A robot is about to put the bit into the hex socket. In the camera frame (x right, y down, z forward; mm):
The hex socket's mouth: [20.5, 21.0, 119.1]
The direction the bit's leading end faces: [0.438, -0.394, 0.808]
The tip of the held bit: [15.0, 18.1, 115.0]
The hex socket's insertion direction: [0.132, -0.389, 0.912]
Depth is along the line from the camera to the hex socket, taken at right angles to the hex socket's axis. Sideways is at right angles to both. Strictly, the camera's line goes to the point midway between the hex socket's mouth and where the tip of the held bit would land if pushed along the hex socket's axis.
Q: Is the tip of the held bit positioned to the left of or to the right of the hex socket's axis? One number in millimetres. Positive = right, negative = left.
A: -4.8

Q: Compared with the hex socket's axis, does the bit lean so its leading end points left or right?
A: right

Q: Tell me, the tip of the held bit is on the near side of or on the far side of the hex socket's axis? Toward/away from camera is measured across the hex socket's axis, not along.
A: near side

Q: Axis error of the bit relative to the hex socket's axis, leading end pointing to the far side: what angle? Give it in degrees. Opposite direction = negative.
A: -1
